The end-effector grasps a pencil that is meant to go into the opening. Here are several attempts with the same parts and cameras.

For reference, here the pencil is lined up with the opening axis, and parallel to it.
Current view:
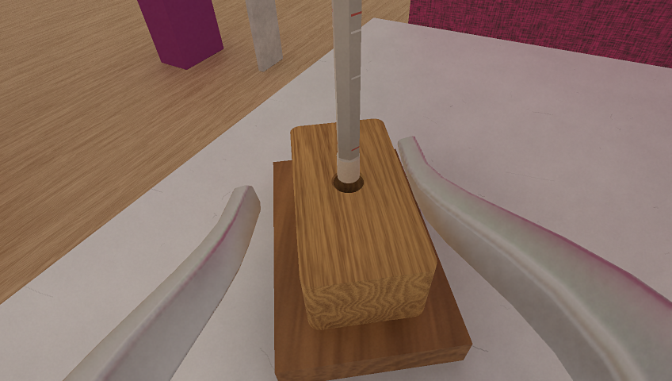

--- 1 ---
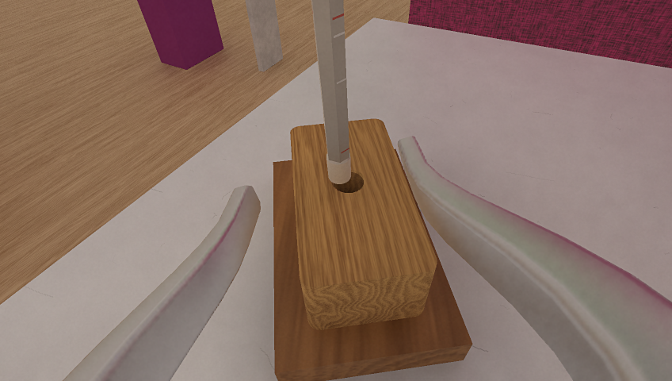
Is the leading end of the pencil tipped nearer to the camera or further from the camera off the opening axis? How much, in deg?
5° further
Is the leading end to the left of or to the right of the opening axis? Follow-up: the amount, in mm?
4 mm left
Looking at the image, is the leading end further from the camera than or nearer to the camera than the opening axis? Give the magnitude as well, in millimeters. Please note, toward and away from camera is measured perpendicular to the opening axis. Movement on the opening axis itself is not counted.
3 mm nearer
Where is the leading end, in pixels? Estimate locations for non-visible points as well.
(339,177)

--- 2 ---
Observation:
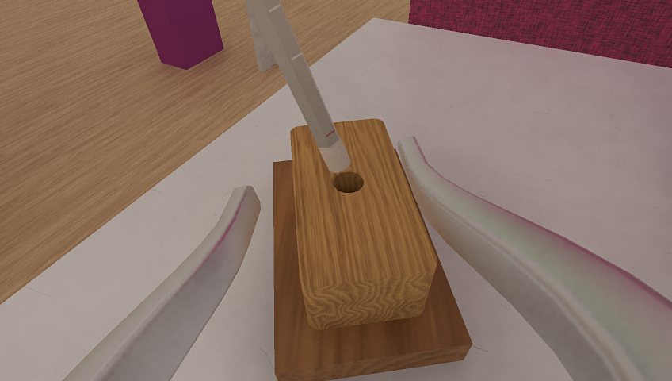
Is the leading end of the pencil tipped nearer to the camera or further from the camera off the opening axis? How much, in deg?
3° nearer
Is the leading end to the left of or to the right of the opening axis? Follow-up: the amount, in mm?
4 mm left
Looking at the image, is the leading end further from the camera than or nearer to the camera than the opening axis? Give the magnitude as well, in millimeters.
5 mm nearer
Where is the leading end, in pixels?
(340,166)

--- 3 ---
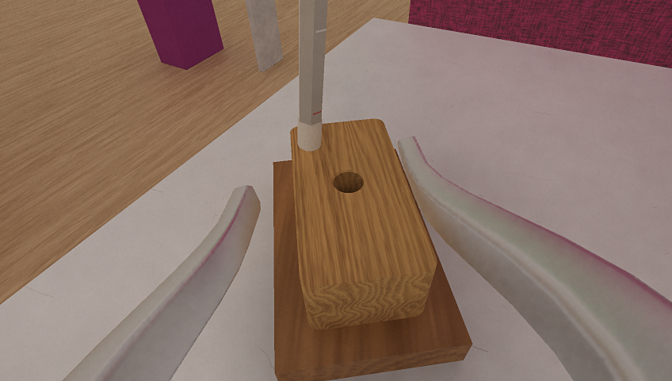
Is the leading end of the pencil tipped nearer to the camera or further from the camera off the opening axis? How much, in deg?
1° further
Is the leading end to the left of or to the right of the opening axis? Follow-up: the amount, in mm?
17 mm left
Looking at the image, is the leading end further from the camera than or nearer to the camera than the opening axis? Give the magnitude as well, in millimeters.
5 mm further
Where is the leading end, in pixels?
(309,145)

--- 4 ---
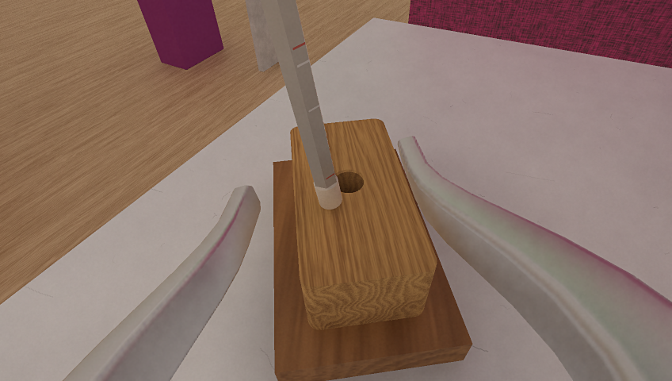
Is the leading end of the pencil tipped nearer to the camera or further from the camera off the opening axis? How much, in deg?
3° further
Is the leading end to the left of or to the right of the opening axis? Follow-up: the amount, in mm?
9 mm left
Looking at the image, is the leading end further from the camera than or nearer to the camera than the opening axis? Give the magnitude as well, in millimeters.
14 mm nearer
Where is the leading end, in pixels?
(331,201)

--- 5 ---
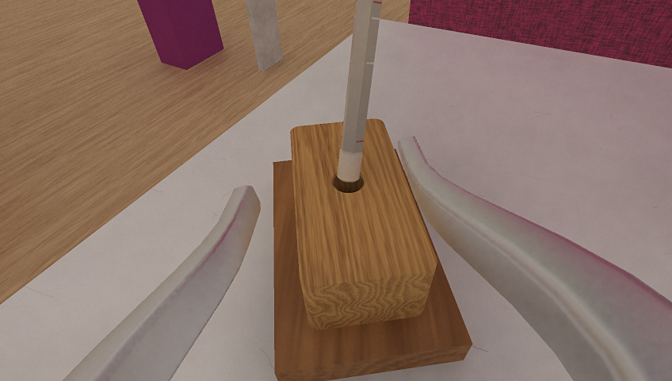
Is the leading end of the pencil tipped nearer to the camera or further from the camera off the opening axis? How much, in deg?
21° nearer
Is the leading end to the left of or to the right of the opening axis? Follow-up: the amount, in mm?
0 mm
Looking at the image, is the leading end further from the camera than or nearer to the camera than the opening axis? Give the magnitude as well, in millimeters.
1 mm nearer
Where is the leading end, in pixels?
(348,178)

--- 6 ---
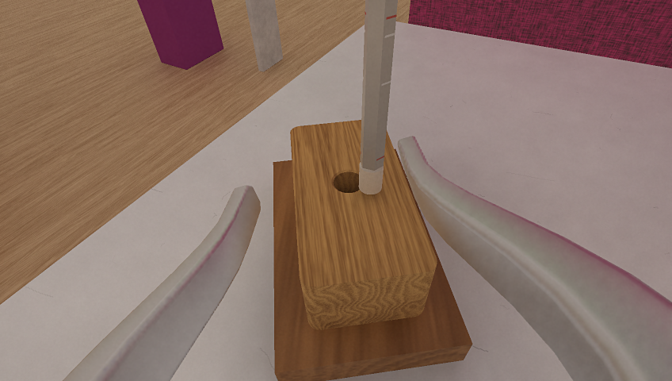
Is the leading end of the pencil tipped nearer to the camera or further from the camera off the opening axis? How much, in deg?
3° nearer
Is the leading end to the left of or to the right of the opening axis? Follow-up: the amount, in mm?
10 mm right
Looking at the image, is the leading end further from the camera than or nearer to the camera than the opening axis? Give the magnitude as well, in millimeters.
8 mm nearer
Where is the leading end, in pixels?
(370,188)

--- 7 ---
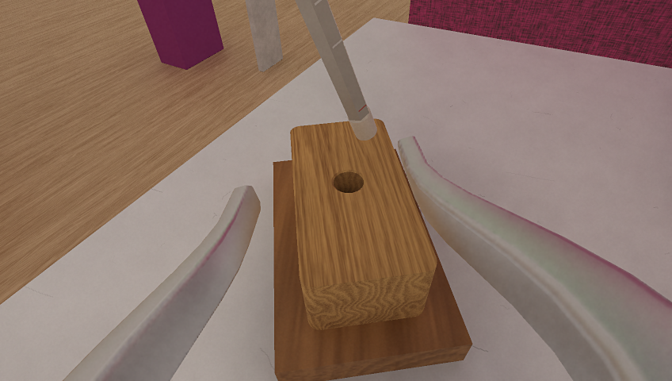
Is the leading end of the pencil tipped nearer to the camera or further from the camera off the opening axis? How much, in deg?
15° further
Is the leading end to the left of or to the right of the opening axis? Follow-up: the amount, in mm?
8 mm right
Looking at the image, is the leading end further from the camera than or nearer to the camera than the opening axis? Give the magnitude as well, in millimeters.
14 mm further
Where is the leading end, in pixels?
(366,132)
